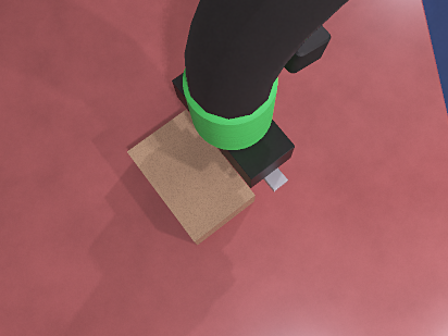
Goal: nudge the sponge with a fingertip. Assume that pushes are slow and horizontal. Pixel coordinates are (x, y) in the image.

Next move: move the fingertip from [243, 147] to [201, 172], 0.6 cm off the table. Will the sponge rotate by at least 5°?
No.
